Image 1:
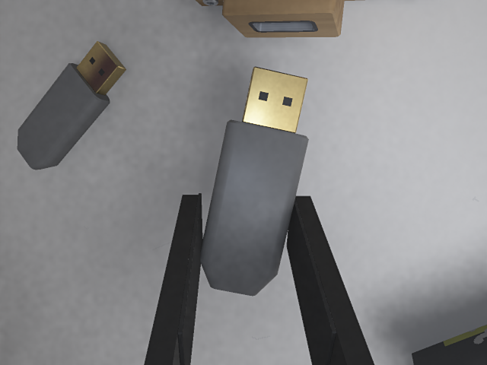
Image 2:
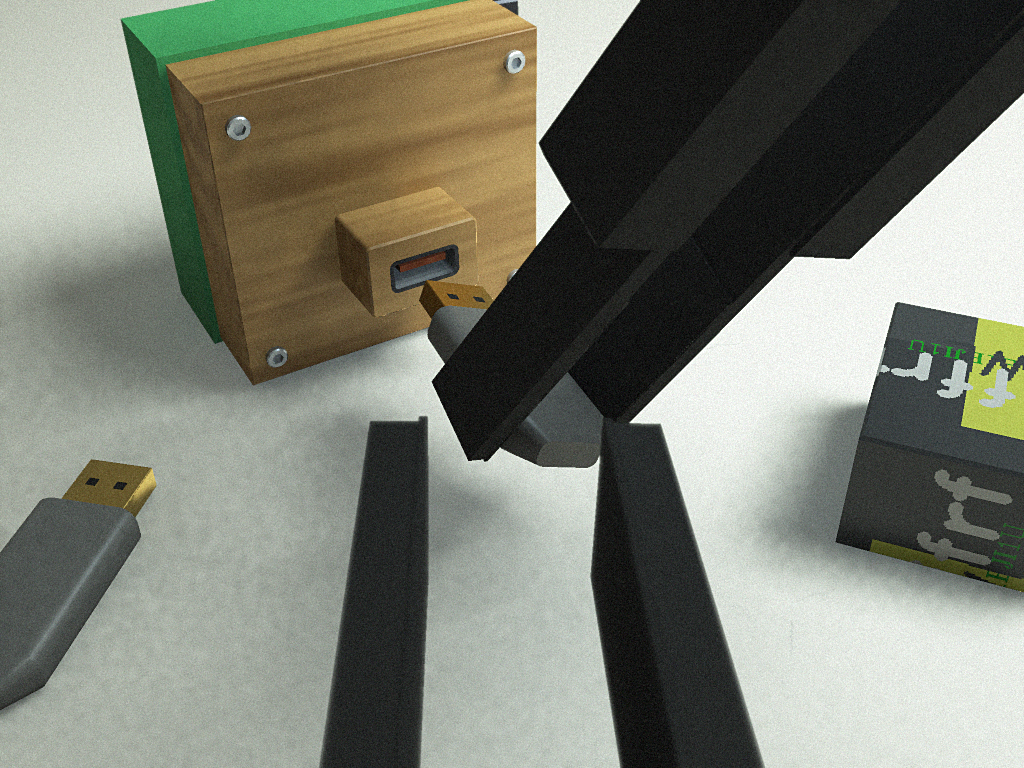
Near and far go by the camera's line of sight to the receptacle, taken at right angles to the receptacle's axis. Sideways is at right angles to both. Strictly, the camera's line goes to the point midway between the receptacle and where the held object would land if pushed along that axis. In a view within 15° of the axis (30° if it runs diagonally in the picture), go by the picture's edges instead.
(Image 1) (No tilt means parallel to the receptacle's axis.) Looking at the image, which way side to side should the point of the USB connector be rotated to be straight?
Left
